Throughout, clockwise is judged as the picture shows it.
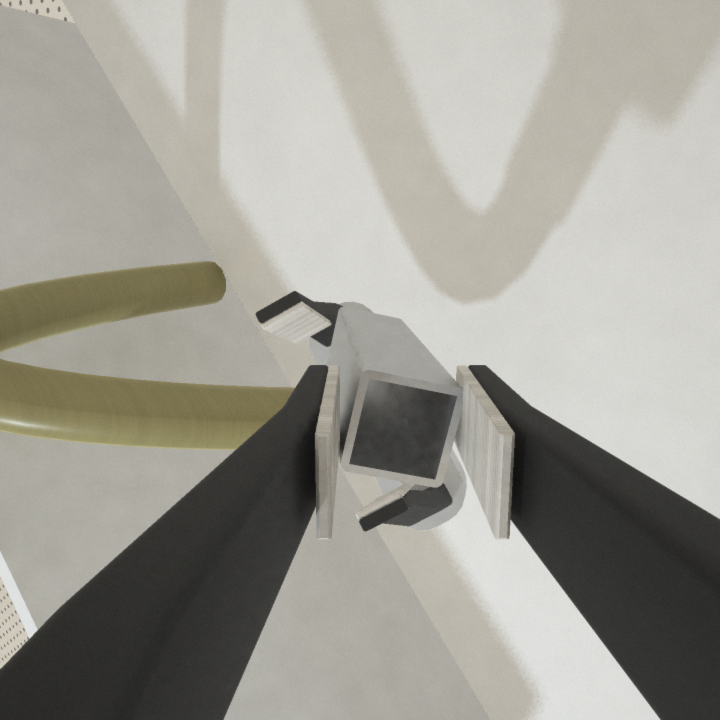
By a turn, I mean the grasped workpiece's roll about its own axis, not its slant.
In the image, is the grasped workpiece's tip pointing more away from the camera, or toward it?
Away
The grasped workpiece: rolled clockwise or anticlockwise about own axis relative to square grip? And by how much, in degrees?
13° clockwise
